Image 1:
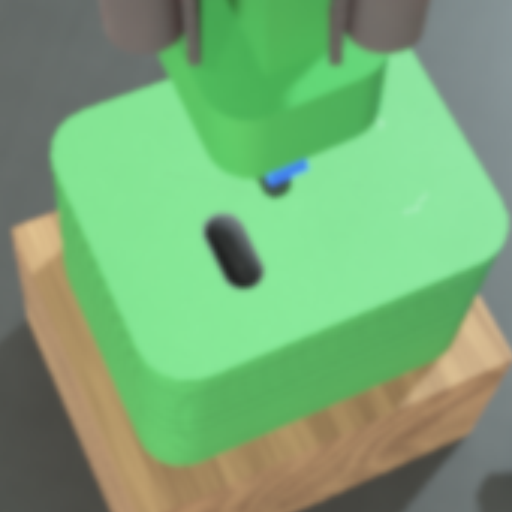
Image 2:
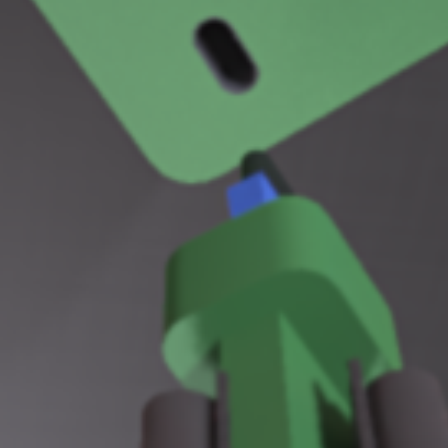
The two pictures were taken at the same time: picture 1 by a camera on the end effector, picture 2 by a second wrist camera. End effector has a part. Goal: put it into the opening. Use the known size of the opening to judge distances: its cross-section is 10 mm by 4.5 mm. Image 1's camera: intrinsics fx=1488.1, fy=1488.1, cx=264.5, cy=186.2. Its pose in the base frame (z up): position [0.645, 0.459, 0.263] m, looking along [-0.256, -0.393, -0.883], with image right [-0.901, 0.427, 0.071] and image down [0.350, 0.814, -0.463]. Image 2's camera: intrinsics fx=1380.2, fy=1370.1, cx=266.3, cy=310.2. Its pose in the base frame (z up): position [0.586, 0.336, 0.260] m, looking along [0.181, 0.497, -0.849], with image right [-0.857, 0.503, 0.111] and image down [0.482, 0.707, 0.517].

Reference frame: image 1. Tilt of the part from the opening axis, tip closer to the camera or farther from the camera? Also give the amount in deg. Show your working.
If it were straight, the part would be seen about 29° from end-on
It's seen about 24° from end-on
Its back end leans 29 - 24 = 5° closer to the camera, so its tip points farther from the camera
So: Farther, 5°
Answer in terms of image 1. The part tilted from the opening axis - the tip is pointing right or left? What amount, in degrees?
Right, 4°
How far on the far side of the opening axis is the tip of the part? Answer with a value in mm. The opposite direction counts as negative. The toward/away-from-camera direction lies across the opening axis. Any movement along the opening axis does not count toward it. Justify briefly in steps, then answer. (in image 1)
Image 1: tip at x=264, y=162, opening at x=233, y=250
Image 2: tip at x=268, y=181, opening at x=226, y=56
Let g be the gap along the axis, d the offset away from image 1's camera, and s the offset to the right in image 1
s ≈ 2.1 mm
In image 1 it looks 9.2 mm out along the axis: 0.43 g + 0.9 d - 0.01 s = 9.2
In image 2 it looks 13.6 mm out along the axis: 0.36 g - 0.91 d + 0.22 s = 13.6
Solving: g = 28.3 mm, d = -3.3 mm
So: -3.3
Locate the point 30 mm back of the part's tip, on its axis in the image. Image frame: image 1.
x=263, y=13
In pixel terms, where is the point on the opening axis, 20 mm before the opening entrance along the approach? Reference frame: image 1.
x=242, y=171
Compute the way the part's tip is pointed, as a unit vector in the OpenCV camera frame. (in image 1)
[0.00, 0.39, 0.92]
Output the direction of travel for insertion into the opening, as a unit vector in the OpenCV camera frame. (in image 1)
[-0.07, 0.46, 0.88]
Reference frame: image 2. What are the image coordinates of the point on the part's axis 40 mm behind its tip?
x=293, y=433
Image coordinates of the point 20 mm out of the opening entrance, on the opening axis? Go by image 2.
x=242, y=122
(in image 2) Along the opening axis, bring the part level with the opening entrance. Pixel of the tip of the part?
x=242, y=80
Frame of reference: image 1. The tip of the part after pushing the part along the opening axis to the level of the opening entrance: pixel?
x=247, y=277
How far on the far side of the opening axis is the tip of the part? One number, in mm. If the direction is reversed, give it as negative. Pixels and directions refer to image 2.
3.5
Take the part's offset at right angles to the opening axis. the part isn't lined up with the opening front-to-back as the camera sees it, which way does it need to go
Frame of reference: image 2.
forward, toward the camera
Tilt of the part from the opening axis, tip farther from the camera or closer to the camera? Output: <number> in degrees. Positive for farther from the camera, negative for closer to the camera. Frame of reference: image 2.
-4
